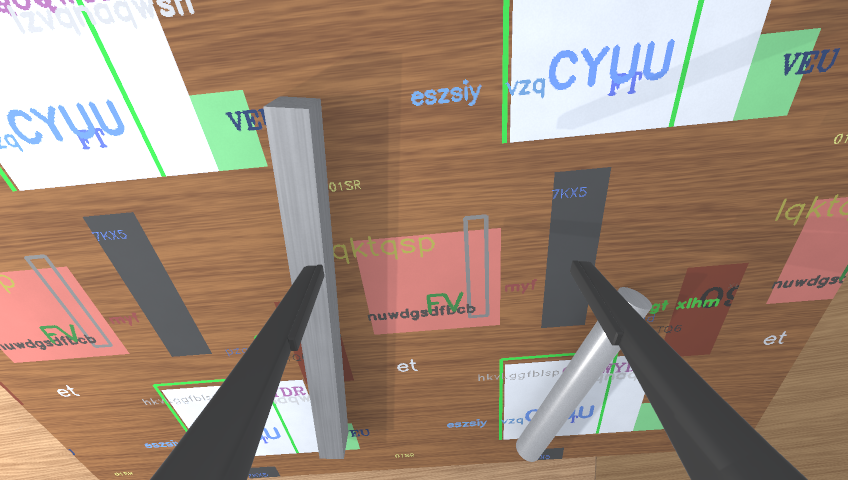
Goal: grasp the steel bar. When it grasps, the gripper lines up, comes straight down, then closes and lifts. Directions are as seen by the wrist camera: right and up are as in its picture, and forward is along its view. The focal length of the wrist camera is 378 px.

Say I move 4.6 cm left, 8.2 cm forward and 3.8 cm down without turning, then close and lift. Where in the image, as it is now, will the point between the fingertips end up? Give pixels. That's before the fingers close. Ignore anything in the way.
[367, 318]

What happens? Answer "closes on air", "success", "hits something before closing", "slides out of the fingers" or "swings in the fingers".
success

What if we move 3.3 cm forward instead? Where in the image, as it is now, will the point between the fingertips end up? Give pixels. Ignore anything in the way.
[443, 263]

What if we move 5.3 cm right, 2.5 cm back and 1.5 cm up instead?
[602, 232]

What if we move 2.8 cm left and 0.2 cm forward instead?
[382, 267]

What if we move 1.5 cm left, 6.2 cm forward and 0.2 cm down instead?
[415, 263]

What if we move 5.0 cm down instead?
[447, 385]

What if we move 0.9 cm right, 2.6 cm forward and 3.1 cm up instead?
[461, 201]

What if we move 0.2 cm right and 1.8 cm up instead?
[452, 225]

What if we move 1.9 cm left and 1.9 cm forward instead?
[404, 265]
